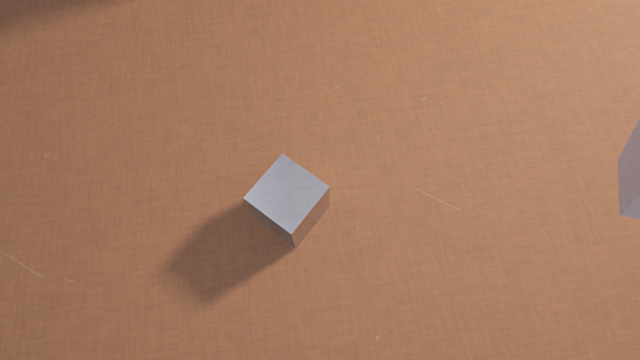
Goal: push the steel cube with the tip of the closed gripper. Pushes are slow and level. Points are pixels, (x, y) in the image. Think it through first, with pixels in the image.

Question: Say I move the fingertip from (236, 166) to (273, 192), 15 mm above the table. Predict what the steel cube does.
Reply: Center of mass: (289, 202)
The line of the push goes through the center of mass.
That leaves almost no lever to turn it.
Answer: It slides along with almost no turn.
